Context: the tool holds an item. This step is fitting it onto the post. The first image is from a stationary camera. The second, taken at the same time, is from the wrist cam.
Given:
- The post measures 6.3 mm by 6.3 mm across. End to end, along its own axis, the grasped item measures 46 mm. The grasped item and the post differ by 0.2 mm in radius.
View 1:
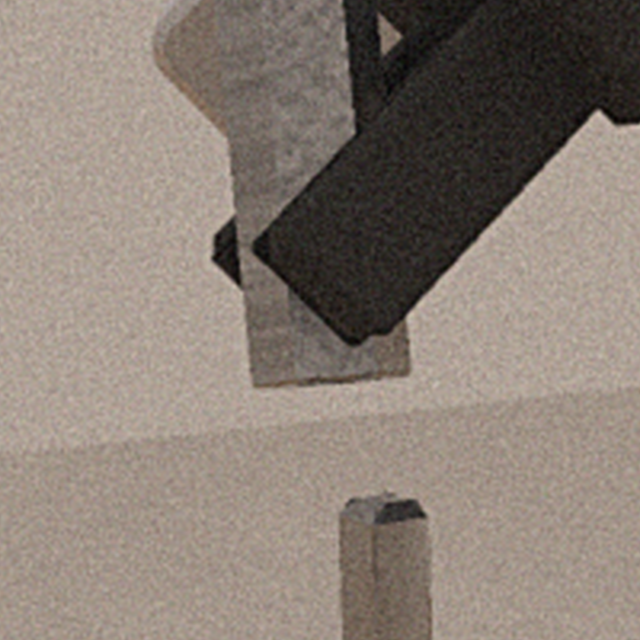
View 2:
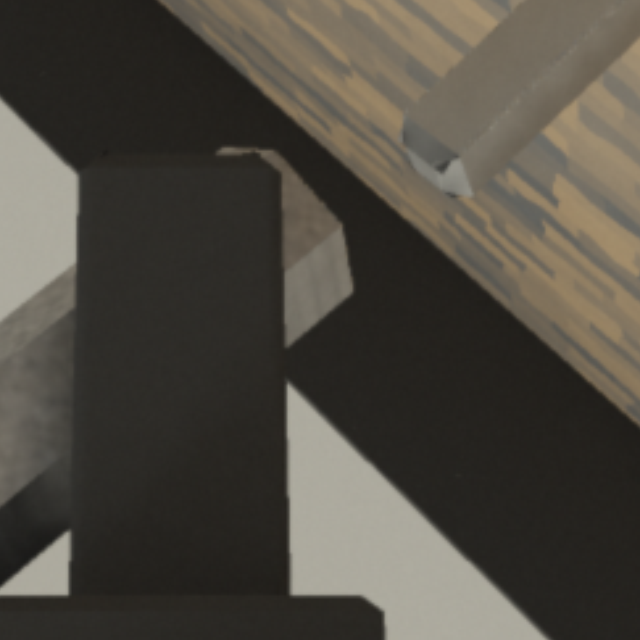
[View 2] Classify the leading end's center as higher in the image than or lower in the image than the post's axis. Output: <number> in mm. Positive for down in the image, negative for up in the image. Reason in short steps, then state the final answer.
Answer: Leading end at [290, 216], post at [424, 168]
Gap along the axis ≈ 10.5 mm
Pushed straight on, it lands at [391, 122]
Its miss has a component of 56.5 px up in the image
Scale that way ≈ 13.02 px/mm
Offset = 56.5 / 13.02 = 4.3 mm
So: -4.3
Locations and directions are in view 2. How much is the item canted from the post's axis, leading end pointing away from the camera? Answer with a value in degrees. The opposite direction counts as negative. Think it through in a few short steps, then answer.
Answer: If it were straight, the item would be seen about 81° from end-on
It's seen about 67° from end-on
Its back end leans 81 - 67 = 14° toward the camera, so its leading end points away from the camera
So: 14
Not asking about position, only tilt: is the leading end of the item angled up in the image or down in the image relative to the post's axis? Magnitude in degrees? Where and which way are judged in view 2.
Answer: 4° down
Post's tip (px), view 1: [383, 499]
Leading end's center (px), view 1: [332, 382]
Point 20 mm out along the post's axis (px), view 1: [376, 285]
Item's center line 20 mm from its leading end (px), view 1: [311, 164]
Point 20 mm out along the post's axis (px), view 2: [237, 345]
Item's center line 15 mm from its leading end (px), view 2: [142, 336]
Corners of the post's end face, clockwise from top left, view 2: [394, 133], [440, 169], [453, 203], [408, 168]
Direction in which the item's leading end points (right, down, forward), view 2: [0.74, -0.61, 0.28]
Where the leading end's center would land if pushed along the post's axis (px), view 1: [336, 493]
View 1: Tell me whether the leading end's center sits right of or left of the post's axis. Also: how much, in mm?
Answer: 4.3 mm left
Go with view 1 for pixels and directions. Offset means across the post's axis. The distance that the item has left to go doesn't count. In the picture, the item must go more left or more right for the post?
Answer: More right
